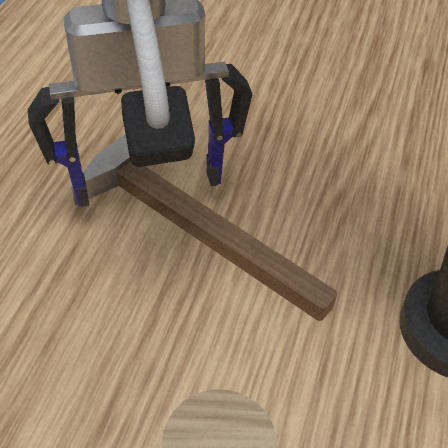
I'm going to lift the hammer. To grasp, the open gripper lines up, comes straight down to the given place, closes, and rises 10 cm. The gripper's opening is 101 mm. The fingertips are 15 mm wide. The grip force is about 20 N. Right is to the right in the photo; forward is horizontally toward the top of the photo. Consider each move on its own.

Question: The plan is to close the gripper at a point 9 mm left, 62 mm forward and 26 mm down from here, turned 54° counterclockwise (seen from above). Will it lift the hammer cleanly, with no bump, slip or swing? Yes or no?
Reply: Yes

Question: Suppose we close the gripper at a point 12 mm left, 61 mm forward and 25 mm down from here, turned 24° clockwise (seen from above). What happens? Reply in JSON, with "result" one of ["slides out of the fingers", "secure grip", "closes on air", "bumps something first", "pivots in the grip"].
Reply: {"result": "secure grip"}

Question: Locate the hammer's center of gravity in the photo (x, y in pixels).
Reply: [131, 171]

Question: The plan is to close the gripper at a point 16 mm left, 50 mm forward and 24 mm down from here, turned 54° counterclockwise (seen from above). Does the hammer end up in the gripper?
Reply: Yes

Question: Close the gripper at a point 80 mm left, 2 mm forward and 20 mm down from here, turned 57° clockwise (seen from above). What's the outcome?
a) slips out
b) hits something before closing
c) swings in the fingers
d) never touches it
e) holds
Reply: d

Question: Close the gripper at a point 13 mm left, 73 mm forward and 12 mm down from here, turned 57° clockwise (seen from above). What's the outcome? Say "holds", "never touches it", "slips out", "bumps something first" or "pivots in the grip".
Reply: holds

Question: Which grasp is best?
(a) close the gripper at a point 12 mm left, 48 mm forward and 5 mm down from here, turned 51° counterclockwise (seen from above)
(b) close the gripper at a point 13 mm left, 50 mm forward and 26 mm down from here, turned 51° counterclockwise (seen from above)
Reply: (b)

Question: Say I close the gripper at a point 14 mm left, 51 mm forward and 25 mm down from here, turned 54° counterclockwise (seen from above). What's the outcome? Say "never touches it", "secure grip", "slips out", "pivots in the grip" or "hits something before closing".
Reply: secure grip
